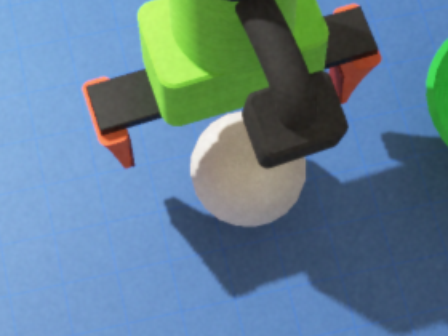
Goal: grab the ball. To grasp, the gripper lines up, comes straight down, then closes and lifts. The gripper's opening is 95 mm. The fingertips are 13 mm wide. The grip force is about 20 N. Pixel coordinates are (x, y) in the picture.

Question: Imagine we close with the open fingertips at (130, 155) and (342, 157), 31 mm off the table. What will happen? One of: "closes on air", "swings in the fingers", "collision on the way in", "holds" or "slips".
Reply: holds
